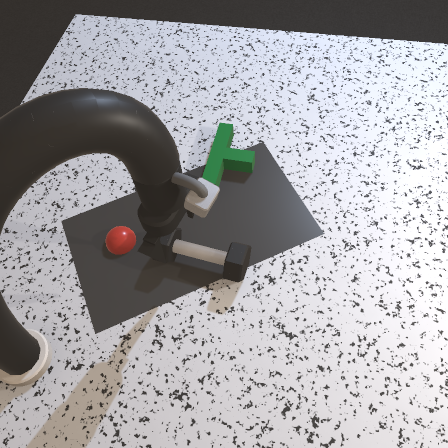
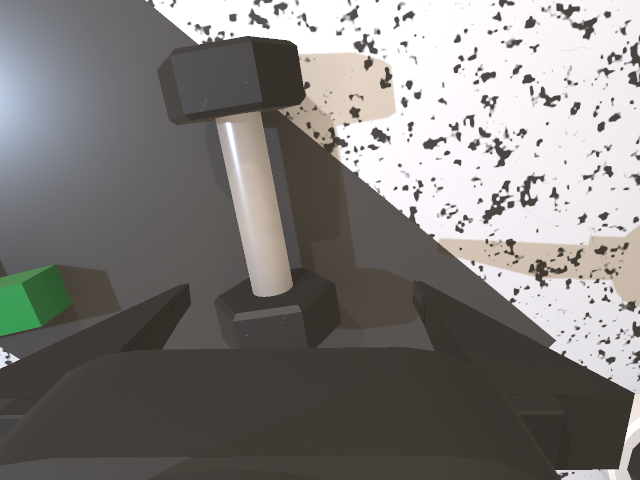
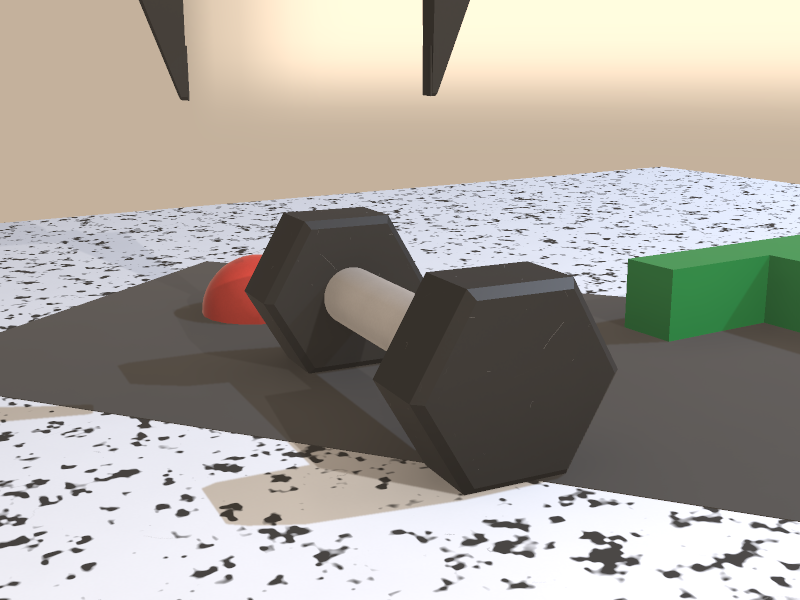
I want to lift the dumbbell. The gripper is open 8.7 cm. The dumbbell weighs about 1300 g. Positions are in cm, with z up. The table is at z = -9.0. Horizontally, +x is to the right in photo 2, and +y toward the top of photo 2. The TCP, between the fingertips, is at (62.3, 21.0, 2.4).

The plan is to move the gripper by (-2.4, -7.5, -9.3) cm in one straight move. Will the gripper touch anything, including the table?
No

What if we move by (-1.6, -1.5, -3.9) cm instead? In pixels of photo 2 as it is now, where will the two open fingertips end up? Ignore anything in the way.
(184, 291) and (362, 289)

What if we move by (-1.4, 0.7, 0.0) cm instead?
(153, 277) and (378, 274)

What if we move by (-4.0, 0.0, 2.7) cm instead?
(46, 326) and (308, 323)

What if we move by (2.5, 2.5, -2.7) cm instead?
(261, 215) and (462, 212)

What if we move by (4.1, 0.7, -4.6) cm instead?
(300, 243) and (479, 240)

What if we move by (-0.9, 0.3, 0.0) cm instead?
(166, 286) and (390, 283)

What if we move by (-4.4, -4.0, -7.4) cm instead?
(158, 307) and (307, 306)

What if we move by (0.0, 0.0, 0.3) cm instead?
(187, 296) and (414, 293)
